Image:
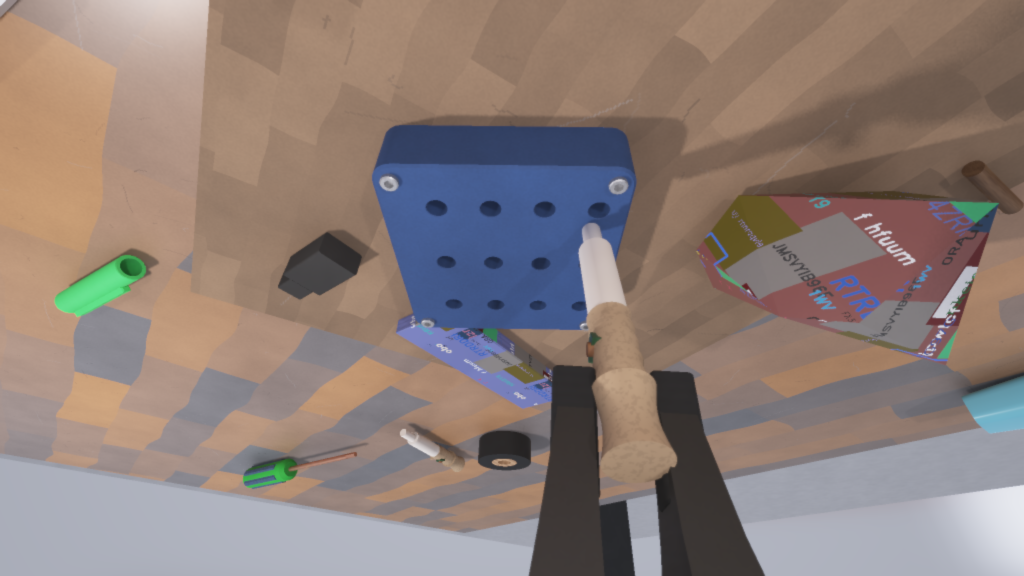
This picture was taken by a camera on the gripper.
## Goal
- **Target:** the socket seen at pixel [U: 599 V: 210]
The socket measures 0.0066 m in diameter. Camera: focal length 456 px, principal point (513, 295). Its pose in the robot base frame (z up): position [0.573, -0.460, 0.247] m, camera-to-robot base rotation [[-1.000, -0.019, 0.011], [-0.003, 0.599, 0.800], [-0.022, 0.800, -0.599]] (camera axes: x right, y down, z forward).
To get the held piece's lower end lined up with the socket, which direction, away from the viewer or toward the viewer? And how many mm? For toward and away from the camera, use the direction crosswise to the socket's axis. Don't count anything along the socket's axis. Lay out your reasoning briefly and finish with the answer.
Tip at (590, 230), socket at (599, 210)
Gap along the axis ≈ 1.7 mm
Pushed straight in, it lands at (590, 226)
Its miss has a component of 14.1 px away from the viewer
Scale that way ≈ 2.32 px/mm
Offset = 14.1 / 2.32 = 6.1 mm
Final answer: Toward, 6.1 mm

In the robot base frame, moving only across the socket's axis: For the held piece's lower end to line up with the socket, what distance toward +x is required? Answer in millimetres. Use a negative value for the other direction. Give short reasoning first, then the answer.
Move to the right ≈ 3.2 mm, along [-0.97, -0.23, 0.00]
Move away from the viewer ≈ -6.1 mm, along [-0.23, 0.97, 0.00]
x: 3.2 × -0.97 + -6.1 × -0.23 = -1.7 mm
Final answer: -1.7

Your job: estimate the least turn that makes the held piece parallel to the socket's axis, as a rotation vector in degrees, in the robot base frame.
[-15, -1, 0]

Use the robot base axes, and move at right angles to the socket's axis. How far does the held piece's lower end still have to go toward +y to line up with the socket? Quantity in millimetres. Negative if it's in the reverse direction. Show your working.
Move to the right ≈ 3.2 mm, along [-0.97, -0.23, 0.00]
Move away from the viewer ≈ -6.1 mm, along [-0.23, 0.97, 0.00]
y: 3.2 × -0.23 + -6.1 × 0.97 = -6.7 mm
Final answer: -6.7

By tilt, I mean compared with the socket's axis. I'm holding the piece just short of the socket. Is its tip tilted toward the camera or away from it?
Away from the camera.

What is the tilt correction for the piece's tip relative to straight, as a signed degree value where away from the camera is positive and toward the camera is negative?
-15°

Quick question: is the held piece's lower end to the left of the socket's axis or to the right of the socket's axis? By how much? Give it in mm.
Left, 3.2 mm

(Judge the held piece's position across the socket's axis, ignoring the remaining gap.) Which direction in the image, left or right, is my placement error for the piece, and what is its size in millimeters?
Left, 3.2 mm

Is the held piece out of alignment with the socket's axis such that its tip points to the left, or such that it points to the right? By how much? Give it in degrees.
Left, 3°

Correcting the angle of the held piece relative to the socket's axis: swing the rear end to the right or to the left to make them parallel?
Left

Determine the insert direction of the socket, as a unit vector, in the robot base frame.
[0.00, 0.00, -1.00]

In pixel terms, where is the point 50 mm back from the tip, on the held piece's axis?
(613, 340)

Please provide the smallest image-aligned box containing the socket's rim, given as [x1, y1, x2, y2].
[588, 202, 610, 218]

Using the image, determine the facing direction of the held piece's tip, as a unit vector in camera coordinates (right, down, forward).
[0.03, -0.62, 0.79]

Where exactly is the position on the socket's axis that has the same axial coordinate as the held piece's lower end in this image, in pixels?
(599, 214)
